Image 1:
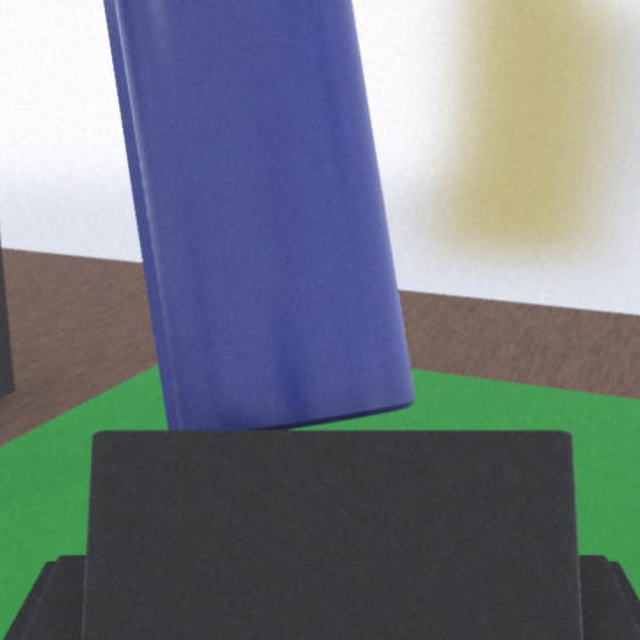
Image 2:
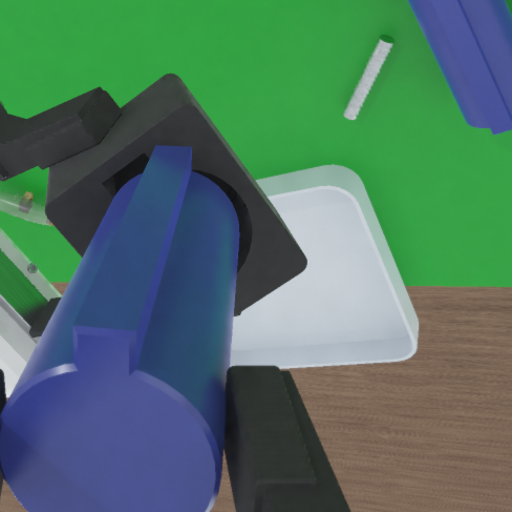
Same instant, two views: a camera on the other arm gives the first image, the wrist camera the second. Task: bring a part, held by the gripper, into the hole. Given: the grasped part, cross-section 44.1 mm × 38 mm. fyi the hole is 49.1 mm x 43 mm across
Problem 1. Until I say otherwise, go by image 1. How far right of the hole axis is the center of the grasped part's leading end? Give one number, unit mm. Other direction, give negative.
-5.3

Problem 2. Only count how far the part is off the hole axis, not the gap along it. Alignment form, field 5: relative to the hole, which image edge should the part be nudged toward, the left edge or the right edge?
Right edge

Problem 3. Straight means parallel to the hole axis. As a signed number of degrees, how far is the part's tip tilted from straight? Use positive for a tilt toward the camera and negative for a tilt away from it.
-9°

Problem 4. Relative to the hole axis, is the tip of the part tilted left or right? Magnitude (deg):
9° right

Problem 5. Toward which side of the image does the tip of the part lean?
Right

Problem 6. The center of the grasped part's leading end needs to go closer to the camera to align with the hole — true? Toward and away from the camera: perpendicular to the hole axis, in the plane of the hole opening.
yes

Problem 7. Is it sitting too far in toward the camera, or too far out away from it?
Too far out away from it

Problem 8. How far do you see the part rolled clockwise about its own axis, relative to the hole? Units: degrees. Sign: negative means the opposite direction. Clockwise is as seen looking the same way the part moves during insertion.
37
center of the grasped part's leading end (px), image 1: [299, 423]
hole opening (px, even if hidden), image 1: [332, 449]
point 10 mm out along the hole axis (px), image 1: [332, 387]
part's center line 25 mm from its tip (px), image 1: [276, 271]
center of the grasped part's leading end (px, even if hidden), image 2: [172, 230]
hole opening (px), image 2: [179, 238]
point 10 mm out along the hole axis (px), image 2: [183, 253]
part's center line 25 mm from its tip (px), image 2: [161, 267]
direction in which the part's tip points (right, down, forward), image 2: [0.19, -0.37, 0.91]
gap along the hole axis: 4.2 mm
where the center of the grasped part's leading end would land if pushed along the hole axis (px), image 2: [170, 224]
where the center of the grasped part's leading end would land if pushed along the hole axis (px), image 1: [299, 449]

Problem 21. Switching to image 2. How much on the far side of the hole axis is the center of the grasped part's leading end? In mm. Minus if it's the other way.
-5.1

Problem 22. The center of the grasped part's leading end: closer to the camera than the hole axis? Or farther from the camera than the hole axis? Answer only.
closer

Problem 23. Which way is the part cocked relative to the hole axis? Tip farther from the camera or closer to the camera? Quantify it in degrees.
5° farther
